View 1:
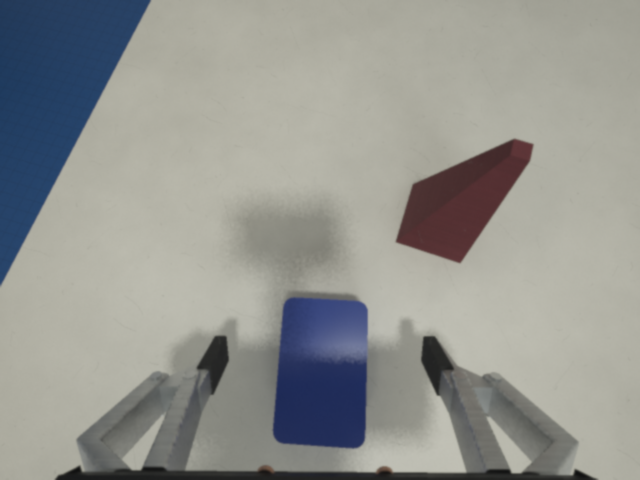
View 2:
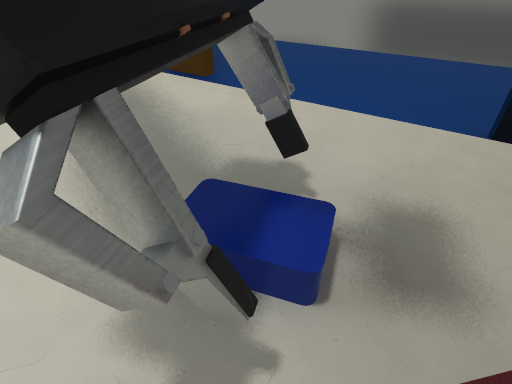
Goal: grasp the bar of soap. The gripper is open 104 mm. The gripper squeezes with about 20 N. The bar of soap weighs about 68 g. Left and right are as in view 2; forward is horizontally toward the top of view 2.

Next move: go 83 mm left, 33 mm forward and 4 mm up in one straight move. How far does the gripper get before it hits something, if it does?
All the way
